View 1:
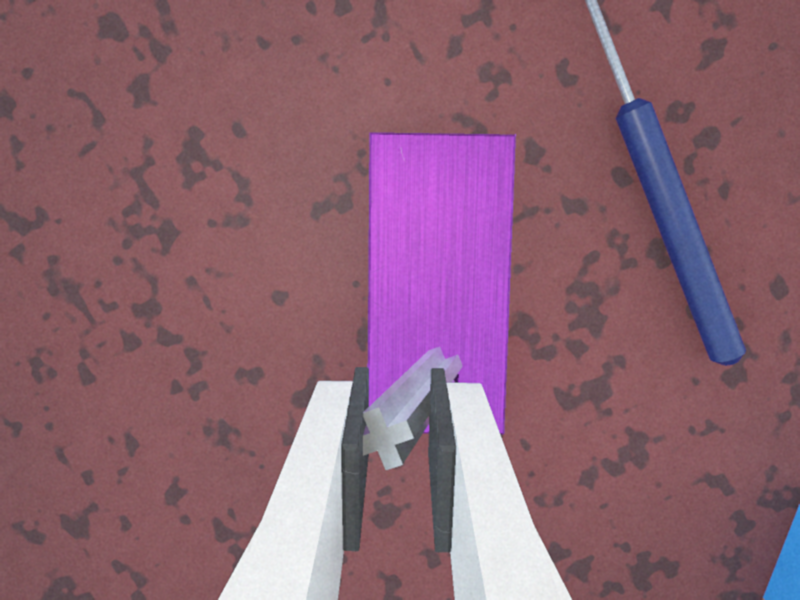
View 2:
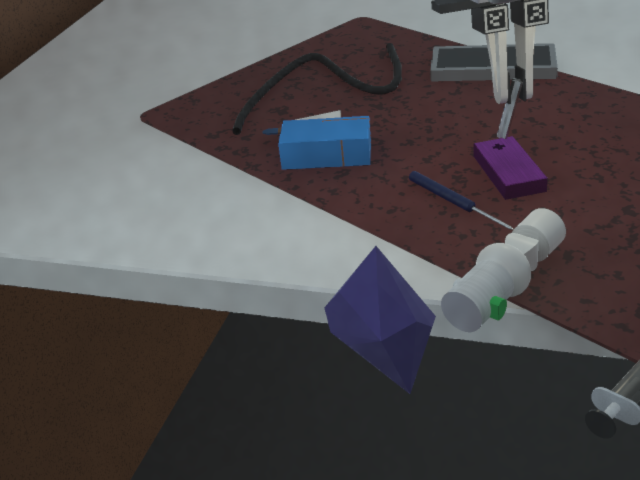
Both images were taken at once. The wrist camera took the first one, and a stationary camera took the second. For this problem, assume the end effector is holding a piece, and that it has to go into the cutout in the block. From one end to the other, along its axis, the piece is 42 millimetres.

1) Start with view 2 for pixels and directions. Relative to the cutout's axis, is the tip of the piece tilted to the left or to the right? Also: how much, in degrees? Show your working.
Tip at [502, 136]
30 mm back along its center line: [513, 96]
If it were straight, that would be at [502, 96]
The difference has a component of 10.5 px to the right
At about 1.52 px/mm, that's 10.5 / 1.52 = 6.9 mm
Its rear end leans asin(6.9 / 30) = 13° that way, so its tip points to the left
Final answer: Left, 13 degrees

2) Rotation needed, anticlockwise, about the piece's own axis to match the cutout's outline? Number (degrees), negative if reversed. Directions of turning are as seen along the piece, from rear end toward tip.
-24

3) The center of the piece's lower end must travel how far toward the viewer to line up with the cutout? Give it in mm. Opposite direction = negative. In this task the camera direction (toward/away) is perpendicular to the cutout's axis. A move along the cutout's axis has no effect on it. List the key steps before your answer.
View 2: tip at [502, 136], cutout at [498, 146]
View 1: tip at [441, 367], cutout at [437, 381]
Let g be the gap along the axis, d the offset away from view 2's camera, and s the offset to the right in view 2
s ≈ 2.1 mm
In view 2 it looks 7.0 mm out along the axis: 0.88 g + 0.48 d = 7.0
In view 1 it looks -2.6 mm out along the axis: 0.27 g + 0.8 d - 0.54 s = -2.6
Solving: g = 11.0 mm, d = -5.5 mm
Final answer: -5.5

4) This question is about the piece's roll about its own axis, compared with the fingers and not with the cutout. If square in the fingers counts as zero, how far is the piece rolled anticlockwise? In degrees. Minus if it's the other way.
24

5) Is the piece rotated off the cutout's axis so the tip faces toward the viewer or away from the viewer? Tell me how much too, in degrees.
Toward, 4 degrees

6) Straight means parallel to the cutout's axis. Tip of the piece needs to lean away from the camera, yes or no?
Yes
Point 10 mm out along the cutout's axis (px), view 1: [440, 395]
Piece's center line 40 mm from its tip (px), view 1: [385, 434]
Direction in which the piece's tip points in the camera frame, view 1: [0.24, -0.11, 0.96]
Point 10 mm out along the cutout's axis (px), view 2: [498, 134]
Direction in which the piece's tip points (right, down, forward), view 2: [-0.15, 0.84, 0.53]
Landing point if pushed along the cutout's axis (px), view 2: [501, 150]
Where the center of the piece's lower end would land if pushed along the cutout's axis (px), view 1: [438, 354]

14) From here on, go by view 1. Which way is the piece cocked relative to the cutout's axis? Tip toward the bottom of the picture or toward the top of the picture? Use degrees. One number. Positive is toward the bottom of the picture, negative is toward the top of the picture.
1

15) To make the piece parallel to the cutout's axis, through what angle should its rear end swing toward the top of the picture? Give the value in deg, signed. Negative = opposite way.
-1

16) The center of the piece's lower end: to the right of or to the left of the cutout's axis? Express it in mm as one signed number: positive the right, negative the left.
0.1

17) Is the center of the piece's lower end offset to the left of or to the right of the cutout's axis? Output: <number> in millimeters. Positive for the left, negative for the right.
-0.1
